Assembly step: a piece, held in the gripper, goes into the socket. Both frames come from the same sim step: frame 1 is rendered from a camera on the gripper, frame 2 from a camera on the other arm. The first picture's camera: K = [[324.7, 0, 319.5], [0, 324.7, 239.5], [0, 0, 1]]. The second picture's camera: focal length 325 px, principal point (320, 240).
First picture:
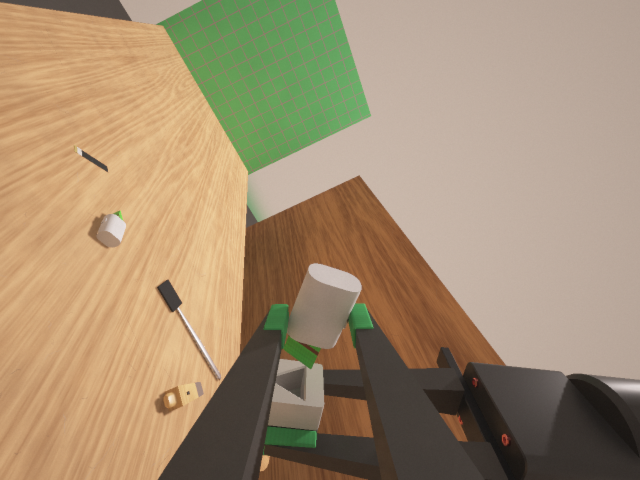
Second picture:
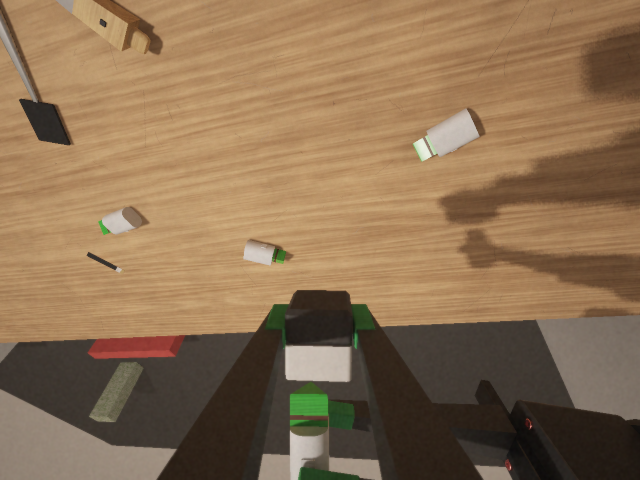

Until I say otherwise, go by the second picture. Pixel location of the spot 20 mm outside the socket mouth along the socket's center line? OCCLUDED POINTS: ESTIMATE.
(319, 401)
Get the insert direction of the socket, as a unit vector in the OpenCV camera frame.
[0.00, -0.99, -0.14]
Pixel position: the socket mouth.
(320, 361)
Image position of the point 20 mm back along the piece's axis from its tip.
(310, 433)
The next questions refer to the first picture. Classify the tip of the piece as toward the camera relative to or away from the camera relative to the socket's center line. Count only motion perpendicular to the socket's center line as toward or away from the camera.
Away
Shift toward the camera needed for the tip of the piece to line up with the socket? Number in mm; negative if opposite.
+4.9
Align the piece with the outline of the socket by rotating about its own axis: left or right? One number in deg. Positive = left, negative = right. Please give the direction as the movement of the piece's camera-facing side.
0
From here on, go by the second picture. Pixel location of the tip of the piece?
(309, 389)
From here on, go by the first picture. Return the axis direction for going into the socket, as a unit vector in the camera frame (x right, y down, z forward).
[-0.18, 0.92, 0.36]
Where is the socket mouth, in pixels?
(292, 380)
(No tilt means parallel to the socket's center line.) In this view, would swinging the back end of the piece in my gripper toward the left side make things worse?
No
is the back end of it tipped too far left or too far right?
right
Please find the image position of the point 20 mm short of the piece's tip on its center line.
(315, 323)
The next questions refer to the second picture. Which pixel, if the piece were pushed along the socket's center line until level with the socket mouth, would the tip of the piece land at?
(309, 364)
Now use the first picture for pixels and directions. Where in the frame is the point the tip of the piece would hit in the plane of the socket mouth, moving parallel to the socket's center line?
(297, 374)
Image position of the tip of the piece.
(301, 354)
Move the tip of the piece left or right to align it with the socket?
Left
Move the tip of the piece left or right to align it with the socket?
Left
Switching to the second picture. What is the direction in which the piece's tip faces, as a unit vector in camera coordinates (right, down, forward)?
[-0.01, -1.00, 0.03]
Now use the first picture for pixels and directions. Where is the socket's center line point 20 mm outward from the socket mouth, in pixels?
(298, 348)
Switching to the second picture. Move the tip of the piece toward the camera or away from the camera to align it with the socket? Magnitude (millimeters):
2.2 mm away
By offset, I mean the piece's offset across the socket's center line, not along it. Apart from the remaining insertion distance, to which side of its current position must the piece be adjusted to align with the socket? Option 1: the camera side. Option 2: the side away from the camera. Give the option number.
2
